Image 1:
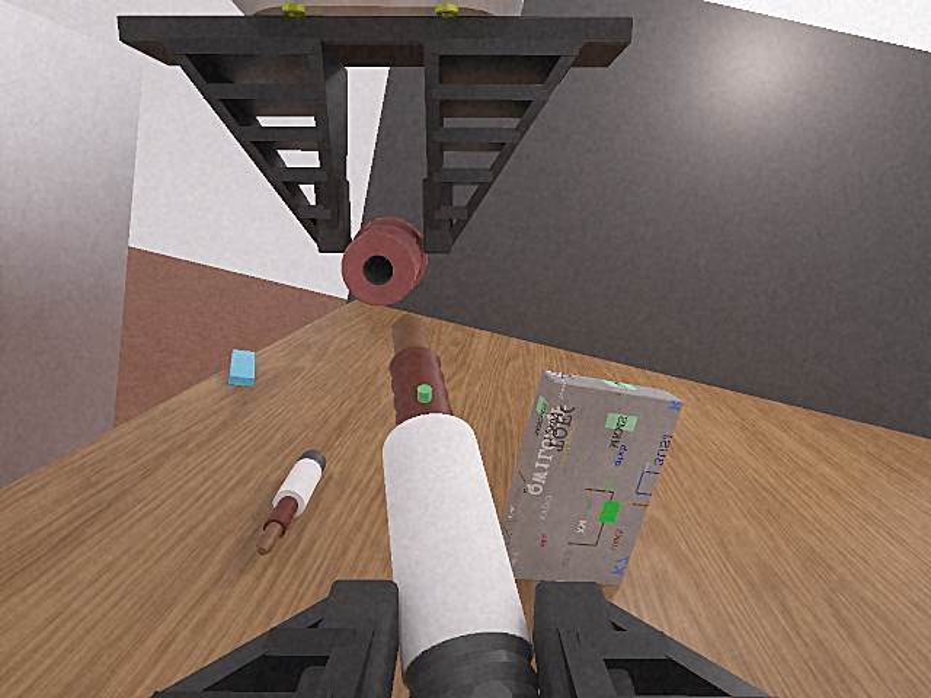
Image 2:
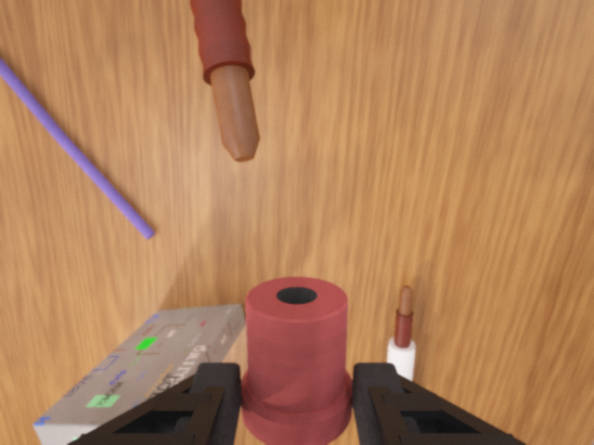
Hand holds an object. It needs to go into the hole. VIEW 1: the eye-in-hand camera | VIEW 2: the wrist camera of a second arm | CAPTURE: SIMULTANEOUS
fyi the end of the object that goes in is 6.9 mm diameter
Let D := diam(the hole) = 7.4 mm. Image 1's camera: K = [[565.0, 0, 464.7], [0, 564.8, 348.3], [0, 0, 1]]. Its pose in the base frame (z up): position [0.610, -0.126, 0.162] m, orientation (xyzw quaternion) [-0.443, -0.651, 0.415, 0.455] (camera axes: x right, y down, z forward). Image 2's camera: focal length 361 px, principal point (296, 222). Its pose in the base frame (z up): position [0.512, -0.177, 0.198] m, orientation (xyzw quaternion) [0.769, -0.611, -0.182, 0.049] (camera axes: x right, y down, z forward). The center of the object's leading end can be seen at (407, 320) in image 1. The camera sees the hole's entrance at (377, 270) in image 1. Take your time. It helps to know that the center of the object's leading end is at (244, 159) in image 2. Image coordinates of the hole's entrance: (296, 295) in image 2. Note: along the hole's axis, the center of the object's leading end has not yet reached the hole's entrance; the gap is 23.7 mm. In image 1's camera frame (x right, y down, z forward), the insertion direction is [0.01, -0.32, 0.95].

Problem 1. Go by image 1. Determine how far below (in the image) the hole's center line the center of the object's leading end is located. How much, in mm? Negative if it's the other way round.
6.2
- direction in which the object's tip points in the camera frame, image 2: [0.19, 0.98, -0.08]
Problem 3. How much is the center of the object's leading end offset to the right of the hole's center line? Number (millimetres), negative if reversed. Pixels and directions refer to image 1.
9.4
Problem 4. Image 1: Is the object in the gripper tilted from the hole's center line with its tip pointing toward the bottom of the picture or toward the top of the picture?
up
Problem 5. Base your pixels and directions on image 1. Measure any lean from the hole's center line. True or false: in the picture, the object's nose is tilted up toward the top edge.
True
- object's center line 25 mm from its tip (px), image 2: (220, 29)
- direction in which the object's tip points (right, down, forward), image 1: [-0.18, -0.58, 0.79]
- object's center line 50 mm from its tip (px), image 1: (442, 517)
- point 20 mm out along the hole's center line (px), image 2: (296, 183)
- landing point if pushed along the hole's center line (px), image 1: (417, 295)
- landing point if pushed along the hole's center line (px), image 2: (248, 281)
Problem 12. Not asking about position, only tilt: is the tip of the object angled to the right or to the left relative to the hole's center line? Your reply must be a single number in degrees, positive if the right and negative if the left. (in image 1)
-11
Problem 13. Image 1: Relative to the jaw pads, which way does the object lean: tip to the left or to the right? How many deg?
left, 11 deg
